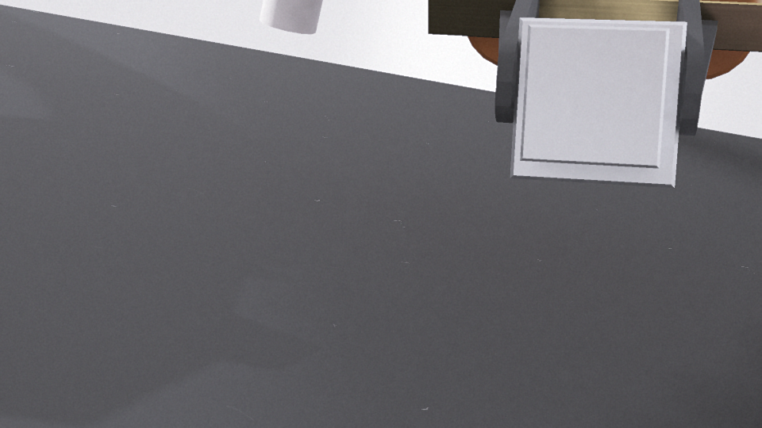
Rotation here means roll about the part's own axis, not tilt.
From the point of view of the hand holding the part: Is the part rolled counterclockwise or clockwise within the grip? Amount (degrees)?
1° clockwise
